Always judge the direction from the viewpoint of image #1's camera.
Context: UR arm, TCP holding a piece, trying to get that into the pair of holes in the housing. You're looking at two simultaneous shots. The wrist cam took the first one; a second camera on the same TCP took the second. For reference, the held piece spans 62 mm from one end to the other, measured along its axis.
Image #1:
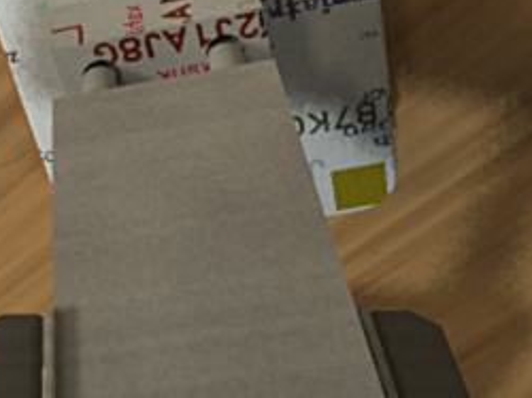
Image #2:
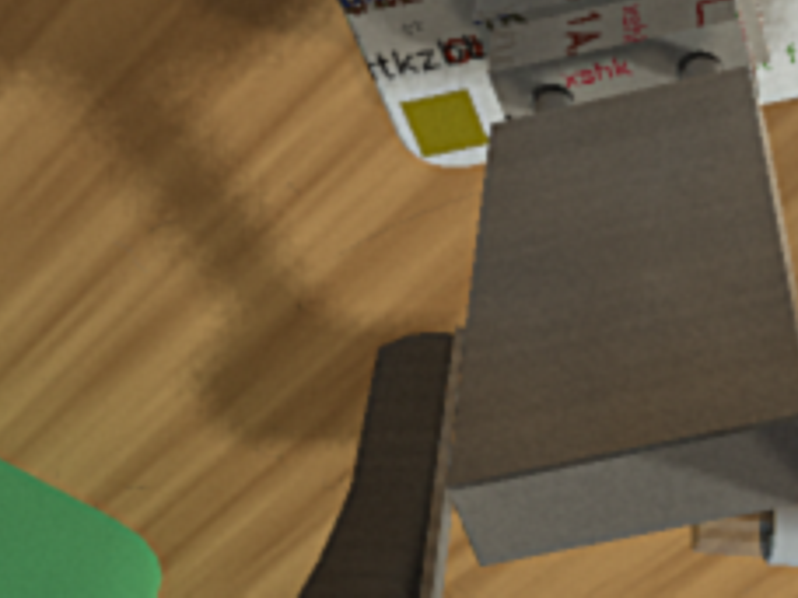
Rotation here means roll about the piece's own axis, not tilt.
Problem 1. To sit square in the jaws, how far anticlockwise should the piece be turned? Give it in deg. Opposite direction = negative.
-13
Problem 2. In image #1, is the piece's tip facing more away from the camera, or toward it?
away
